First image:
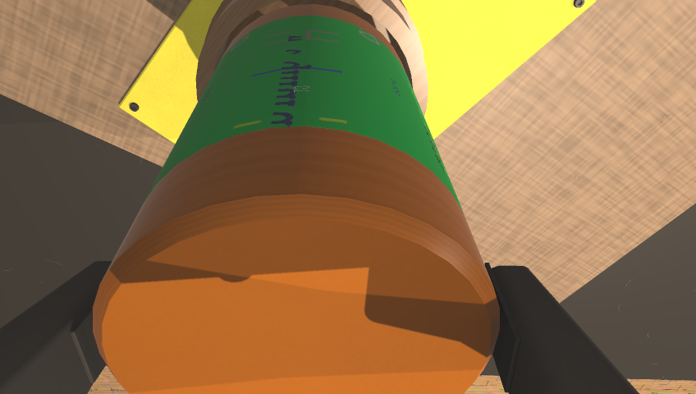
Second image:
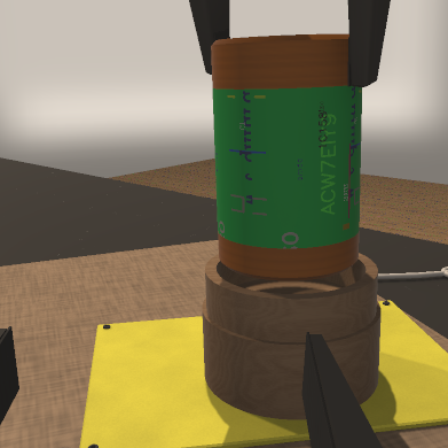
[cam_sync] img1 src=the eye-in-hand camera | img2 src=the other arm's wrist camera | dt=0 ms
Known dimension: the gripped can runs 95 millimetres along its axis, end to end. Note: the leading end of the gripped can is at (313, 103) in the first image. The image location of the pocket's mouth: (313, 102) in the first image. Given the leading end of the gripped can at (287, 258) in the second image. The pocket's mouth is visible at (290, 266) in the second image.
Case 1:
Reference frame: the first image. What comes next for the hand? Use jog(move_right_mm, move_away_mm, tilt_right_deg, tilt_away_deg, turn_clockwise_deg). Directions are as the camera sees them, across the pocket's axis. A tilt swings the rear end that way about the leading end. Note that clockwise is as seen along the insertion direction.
jog(0.2, 1.8, 0, 0, 0)
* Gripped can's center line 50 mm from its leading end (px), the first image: (309, 193)
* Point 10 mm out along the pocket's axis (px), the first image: (313, 116)
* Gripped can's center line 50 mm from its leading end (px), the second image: (286, 146)
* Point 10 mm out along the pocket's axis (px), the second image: (290, 245)
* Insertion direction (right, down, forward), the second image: [0.03, 0.97, 0.25]
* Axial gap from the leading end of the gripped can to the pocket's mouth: 0.0043 m
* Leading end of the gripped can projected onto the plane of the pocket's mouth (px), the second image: (287, 267)
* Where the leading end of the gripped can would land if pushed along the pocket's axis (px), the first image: (313, 97)
